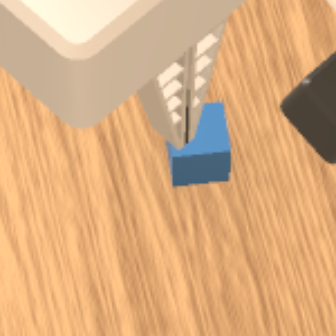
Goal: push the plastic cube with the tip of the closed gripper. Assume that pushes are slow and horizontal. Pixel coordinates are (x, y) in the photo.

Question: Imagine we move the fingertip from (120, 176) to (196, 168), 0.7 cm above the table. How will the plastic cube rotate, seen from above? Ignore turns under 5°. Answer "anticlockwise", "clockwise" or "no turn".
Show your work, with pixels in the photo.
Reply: In the photo, it goes mostly right.
The center of mass is at (197, 144). Projected to the push's height, it's at (197, 150).
The push's line passes below the center of mass.
Pushing right, below the center of mass, turns it counterclockwise.
Answer: anticlockwise
